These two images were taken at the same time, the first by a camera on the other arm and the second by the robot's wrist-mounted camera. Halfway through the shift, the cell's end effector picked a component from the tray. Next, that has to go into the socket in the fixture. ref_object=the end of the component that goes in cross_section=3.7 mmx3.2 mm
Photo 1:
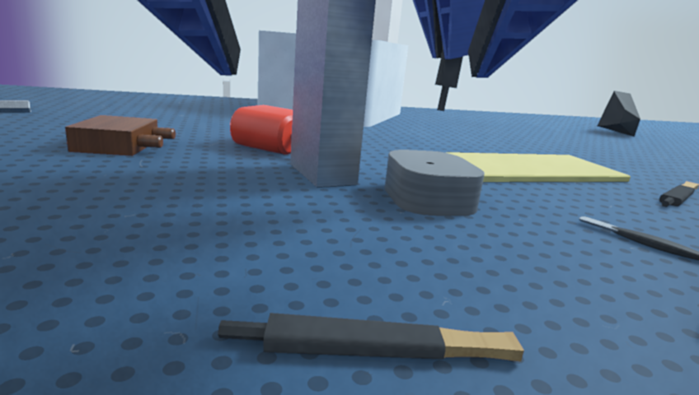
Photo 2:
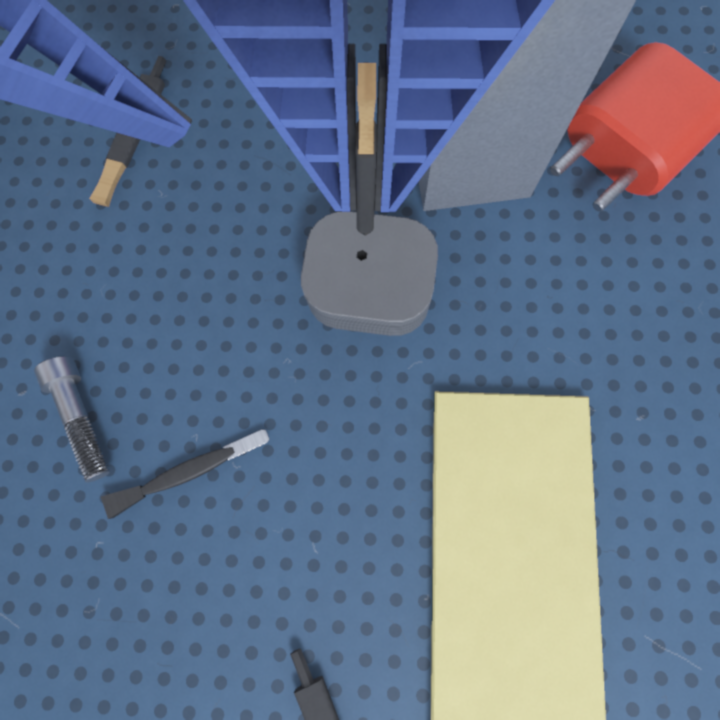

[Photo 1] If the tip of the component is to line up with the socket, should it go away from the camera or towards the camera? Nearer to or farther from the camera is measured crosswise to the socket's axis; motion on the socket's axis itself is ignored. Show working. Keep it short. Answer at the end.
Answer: Photo 1: lower end at (440,110), socket at (430,163)
Photo 2: lower end at (365,229), socket at (361,255)
Let g be the gap along the axis, d the offset away from photo 1's camera, and s the offset to the right in photo 1
s ≈ 0.9 mm
In photo 1 it looks 22.5 mm out along the axis: 0.97 g + 0.23 d = 22.5
In photo 2 it looks 1.6 mm across the axis (right is positive): 0.82 d - 0.57 s = 1.6
Solving: g = 22.6 mm, d = 2.6 mm
=> towards
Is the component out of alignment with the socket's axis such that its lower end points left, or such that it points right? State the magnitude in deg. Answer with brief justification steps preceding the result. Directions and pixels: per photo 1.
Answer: Lower end at (440,110)
10 mm back along its center line: (445,86)
If it were straight, that would be at (444,86)
The difference has a component of 1.5 px right
At about 2.44 px/mm, that's 1.5 / 2.44 = 0.6 mm
Its top leans asin(0.6 / 10) = 3° that way, so its lower end points left
=> 3° left
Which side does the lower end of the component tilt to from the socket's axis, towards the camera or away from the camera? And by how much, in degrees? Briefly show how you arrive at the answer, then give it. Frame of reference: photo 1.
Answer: If it were straight, the component would be seen about 84° from end-on
It's seen about 88° from end-on
Its top leans 88 - 84 = 4° away from the camera, so its lower end points towards the camera
=> 4° towards
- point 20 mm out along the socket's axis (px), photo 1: (437,117)
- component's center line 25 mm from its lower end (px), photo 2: (365,190)
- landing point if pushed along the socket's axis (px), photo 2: (367,261)
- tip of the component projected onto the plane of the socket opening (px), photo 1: (432,162)
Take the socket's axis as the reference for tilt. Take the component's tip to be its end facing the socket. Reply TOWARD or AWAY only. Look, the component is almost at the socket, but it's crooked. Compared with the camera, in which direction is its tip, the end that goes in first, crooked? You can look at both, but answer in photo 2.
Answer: AWAY
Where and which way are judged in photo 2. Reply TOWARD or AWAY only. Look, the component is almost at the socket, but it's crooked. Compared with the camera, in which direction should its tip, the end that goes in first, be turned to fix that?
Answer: TOWARD
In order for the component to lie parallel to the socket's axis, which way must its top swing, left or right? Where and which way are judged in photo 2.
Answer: left
